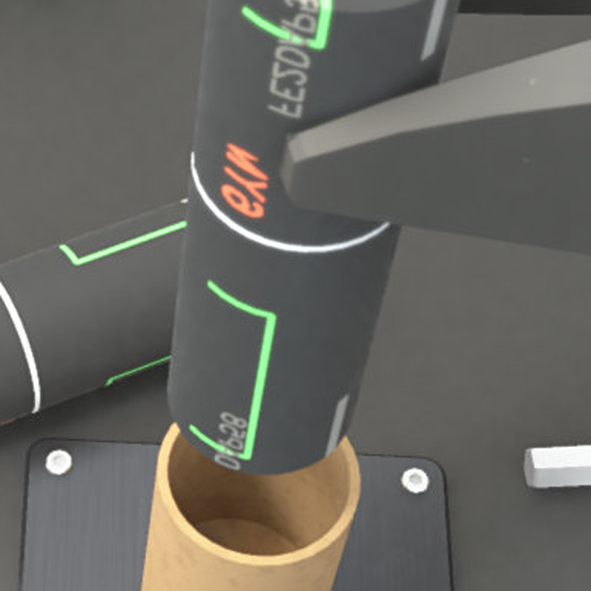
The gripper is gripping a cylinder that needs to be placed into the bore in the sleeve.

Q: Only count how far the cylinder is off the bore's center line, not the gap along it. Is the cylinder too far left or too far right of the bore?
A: left
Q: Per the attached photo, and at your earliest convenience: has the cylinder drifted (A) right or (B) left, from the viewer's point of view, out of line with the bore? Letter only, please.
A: B
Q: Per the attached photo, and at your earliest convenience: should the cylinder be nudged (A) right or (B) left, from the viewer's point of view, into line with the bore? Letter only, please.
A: A
